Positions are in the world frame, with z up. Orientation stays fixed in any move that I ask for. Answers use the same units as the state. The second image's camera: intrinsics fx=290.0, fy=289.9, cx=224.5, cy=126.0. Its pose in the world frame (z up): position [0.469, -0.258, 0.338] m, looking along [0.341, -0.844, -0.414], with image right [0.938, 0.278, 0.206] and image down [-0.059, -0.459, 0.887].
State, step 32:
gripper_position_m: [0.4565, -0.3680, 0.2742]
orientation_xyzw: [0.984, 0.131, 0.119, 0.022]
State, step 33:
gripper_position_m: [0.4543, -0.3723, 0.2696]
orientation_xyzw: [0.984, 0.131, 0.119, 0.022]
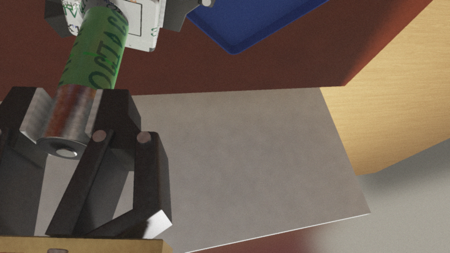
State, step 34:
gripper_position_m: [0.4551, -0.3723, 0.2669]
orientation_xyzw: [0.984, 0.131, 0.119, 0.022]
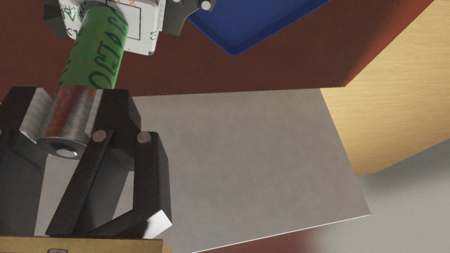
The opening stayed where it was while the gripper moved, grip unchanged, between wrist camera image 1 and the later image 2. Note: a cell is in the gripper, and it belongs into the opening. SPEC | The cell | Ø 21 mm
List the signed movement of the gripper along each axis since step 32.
[-0.0014, -0.0043, -0.0073]

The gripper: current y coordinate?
-0.3723 m
